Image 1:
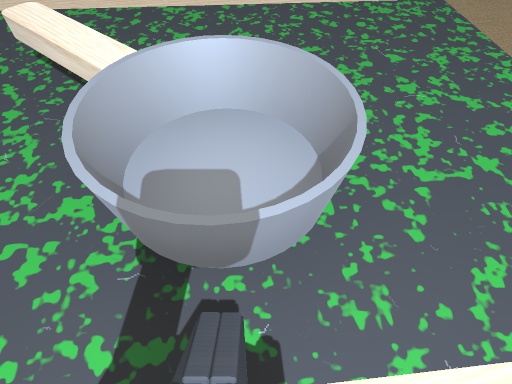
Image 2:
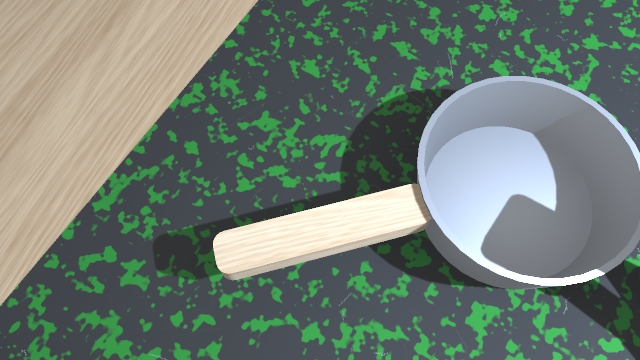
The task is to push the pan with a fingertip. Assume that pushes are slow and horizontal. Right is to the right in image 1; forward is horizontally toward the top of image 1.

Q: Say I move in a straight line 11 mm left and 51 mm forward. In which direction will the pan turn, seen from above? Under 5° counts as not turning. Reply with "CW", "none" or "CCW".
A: none
